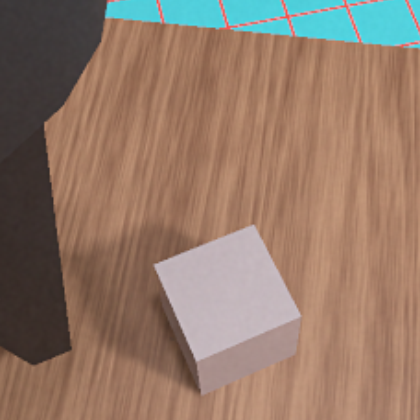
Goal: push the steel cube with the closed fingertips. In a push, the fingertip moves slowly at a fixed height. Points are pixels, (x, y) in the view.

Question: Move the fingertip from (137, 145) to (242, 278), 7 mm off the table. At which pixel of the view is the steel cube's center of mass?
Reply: (227, 311)

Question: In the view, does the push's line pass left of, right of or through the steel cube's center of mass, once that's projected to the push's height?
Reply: Right of it

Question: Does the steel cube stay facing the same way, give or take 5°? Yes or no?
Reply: No
